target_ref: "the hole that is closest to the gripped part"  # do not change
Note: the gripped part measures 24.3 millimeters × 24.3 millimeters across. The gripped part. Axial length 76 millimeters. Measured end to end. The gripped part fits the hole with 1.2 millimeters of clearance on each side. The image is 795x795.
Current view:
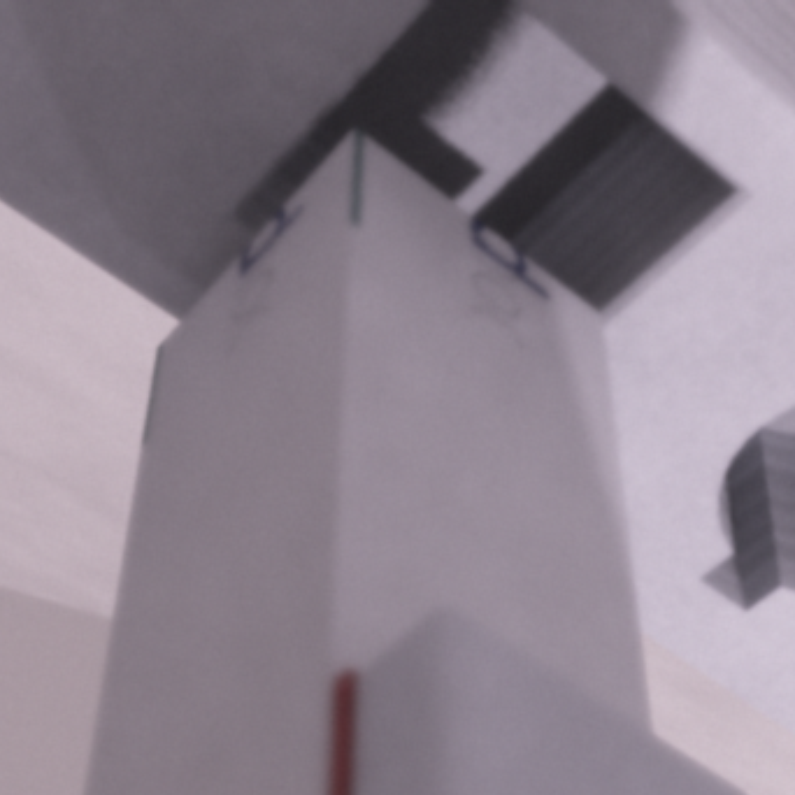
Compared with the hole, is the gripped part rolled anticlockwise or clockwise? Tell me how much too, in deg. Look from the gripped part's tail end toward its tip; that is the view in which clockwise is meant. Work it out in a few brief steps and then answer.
Across its tip, its midline runs from (262, 242) to (486, 400)
Matched to the hole, that would run from (262, 242) to (486, 400)
So it's rolled about 0°
Final answer: 0°

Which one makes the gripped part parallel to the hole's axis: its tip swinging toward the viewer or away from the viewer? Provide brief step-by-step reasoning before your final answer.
If it were straight, the gripped part would be seen about 36° from end-on
It's seen about 34° from end-on
Its tail end leans 36 - 34 = 2° toward the viewer, so its tip points away from the viewer
Final answer: Toward

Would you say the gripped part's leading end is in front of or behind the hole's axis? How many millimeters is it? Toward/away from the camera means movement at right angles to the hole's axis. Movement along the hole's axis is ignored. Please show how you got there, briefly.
Tip at (378, 324), hole at (482, 209)
Gap along the axis ≈ 2.0 mm
Pushed straight in, it lands at (379, 308)
Its miss has a component of 104.4 px away from the viewer
Scale that way ≈ 11.12 px/mm
Offset = 104.4 / 11.12 = 9.4 mm
Final answer: 9.4 mm behind

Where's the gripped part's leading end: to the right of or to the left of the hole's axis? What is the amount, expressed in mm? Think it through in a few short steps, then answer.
Tip at (378, 324), hole at (482, 209)
Gap along the axis ≈ 2.0 mm
Pushed straight in, it lands at (379, 308)
Its miss has a component of 97.9 px to the left
Scale that way ≈ 13.1 px/mm
Offset = 97.9 / 13.1 = 7.5 mm
Final answer: 7.5 mm left

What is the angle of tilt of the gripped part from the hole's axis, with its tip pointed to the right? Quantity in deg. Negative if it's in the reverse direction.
-2

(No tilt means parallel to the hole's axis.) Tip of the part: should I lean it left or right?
Right.
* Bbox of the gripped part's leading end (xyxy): [175, 138, 583, 485]
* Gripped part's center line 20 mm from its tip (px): (374, 486)
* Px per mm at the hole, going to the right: 13.4
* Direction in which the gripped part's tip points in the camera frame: [0.01, -0.70, 0.71]
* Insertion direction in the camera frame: [0.04, -0.73, 0.68]
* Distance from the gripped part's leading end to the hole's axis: 12.0 mm
